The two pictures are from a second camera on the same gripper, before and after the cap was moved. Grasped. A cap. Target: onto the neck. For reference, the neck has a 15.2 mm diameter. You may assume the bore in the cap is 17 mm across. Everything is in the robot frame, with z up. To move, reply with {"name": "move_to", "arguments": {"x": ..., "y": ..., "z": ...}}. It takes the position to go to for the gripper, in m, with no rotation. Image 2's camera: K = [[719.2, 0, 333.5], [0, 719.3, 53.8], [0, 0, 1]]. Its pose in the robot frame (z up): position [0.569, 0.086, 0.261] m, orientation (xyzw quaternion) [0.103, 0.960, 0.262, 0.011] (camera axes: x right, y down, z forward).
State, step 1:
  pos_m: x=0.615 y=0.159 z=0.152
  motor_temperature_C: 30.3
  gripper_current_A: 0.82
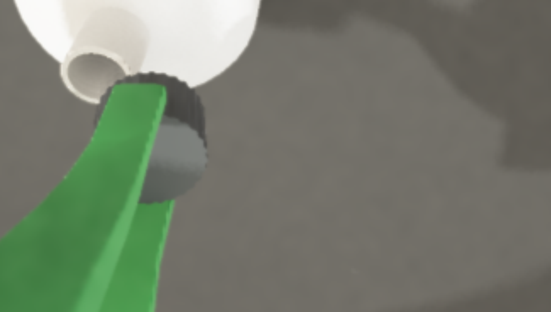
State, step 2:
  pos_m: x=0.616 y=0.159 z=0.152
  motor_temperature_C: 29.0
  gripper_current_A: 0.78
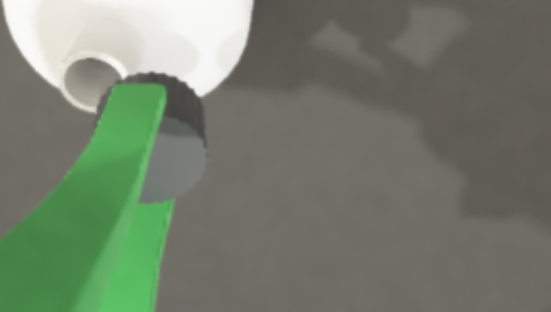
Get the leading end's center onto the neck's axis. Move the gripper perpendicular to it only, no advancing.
{"name": "move_to", "arguments": {"x": 0.630, "y": 0.156, "z": 0.152}}

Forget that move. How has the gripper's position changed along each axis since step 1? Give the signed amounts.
x=0.001 y=0.000 z=0.000
